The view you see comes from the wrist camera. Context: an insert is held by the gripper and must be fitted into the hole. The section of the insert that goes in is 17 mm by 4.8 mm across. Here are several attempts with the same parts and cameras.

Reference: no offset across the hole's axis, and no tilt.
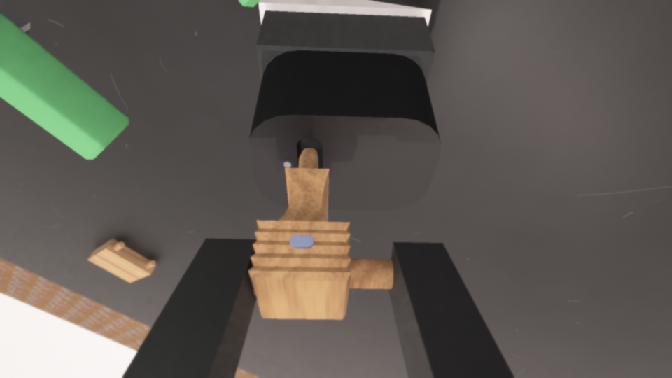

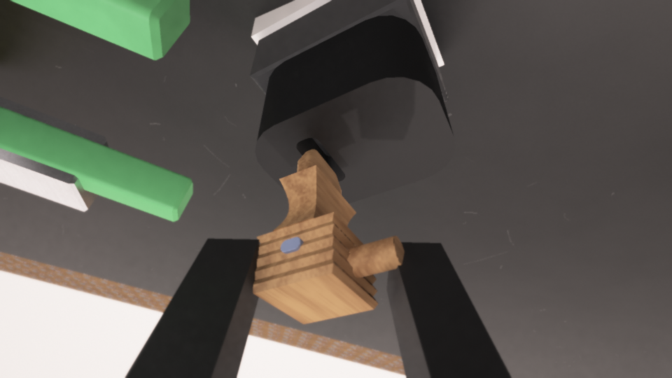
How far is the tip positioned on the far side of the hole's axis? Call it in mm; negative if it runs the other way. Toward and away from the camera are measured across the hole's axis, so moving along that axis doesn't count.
-0.3
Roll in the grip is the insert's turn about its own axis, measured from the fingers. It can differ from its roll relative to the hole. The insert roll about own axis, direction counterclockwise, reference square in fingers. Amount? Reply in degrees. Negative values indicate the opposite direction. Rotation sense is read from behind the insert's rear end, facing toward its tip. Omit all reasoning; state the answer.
30
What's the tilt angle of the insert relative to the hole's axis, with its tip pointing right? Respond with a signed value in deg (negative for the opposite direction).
0
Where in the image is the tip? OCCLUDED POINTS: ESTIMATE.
[321, 164]
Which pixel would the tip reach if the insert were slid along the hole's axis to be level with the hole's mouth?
[321, 161]

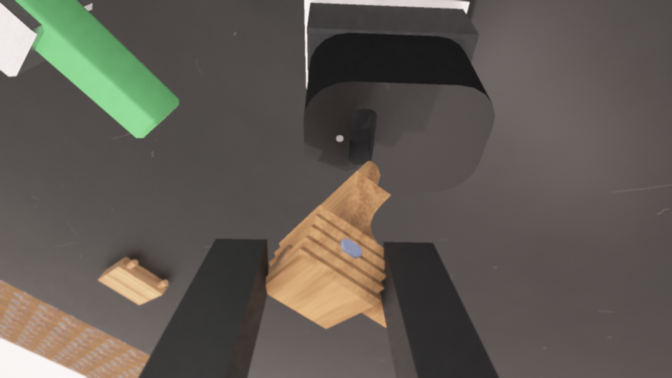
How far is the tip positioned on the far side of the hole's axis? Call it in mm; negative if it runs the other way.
7.8
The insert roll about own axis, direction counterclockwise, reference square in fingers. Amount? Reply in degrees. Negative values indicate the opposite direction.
-31
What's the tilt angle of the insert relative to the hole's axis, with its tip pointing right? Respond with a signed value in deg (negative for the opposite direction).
17
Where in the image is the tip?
[361, 175]
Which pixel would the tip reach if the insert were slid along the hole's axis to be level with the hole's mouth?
[360, 160]

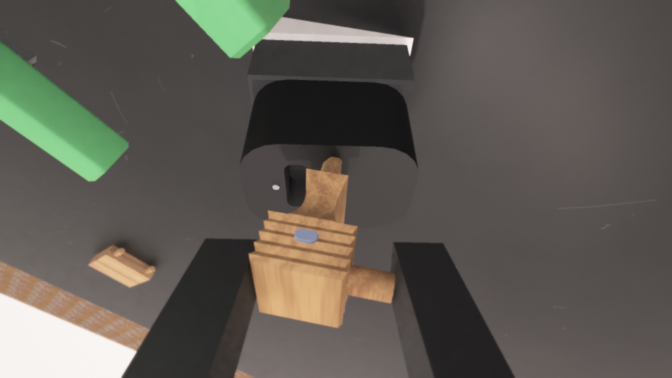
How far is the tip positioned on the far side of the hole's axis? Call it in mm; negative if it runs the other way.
-7.4
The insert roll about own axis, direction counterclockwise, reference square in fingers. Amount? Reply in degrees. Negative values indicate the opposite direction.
-1
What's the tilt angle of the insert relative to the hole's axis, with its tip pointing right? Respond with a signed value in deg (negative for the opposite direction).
11
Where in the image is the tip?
[334, 174]
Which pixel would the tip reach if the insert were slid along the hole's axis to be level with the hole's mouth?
[334, 171]

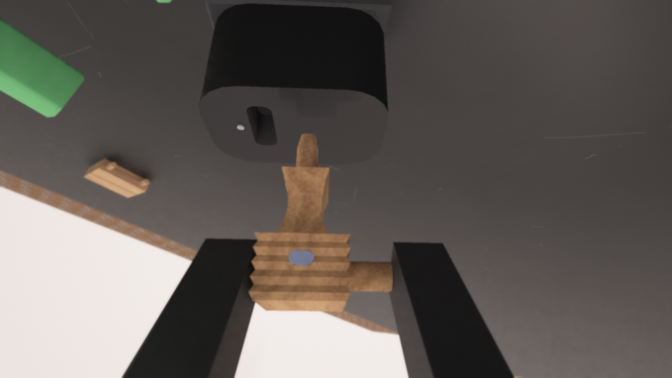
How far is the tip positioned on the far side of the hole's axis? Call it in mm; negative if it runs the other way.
-9.1
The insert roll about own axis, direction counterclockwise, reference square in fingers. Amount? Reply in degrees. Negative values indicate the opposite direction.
0
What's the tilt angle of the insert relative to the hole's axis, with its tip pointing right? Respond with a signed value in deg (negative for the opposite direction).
0
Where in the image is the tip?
[309, 146]
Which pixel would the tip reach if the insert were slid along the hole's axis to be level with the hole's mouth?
[310, 112]

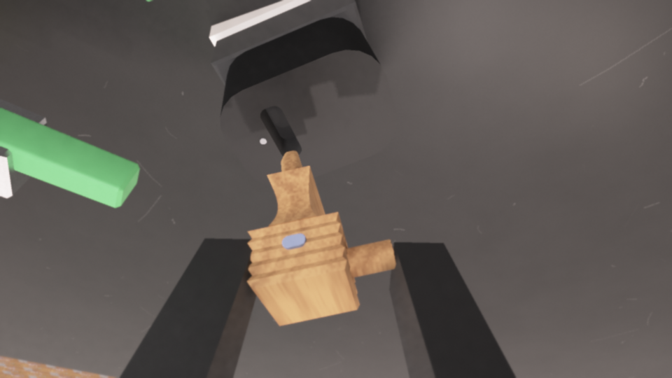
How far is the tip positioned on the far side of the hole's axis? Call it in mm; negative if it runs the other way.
1.1
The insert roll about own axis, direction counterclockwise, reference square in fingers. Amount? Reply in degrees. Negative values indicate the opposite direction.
12
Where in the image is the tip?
[295, 167]
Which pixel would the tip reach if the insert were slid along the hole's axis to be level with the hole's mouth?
[292, 135]

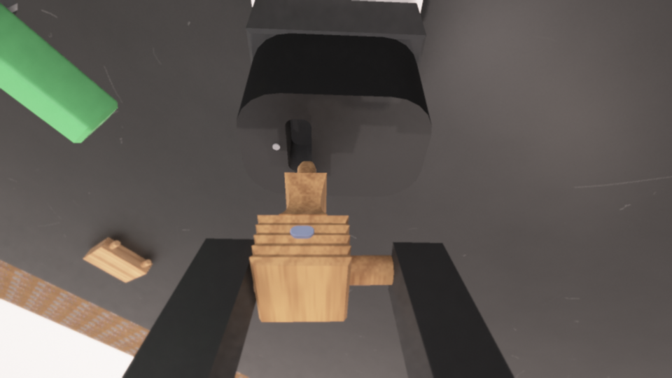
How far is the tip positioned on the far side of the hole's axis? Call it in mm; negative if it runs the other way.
9.3
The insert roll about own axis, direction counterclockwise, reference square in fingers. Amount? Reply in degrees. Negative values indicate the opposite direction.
0
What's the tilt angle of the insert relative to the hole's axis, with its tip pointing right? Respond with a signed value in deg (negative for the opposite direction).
-1
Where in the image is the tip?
[307, 179]
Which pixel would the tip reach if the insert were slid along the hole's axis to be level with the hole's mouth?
[308, 171]

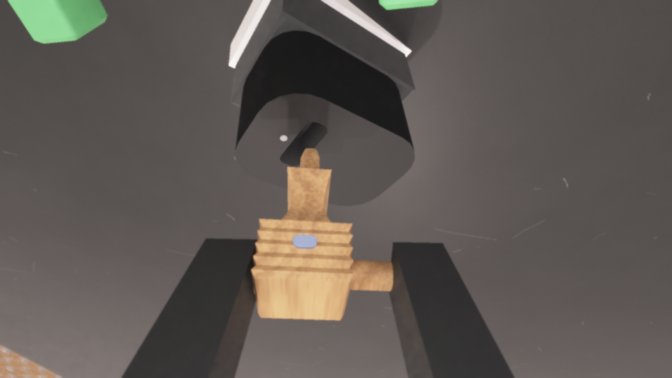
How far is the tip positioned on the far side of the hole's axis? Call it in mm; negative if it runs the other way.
-0.2
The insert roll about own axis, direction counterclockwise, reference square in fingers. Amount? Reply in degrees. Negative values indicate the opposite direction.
-3
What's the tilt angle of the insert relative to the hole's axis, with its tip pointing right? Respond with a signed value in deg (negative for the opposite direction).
4
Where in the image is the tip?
[310, 164]
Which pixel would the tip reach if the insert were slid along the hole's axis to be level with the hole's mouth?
[309, 144]
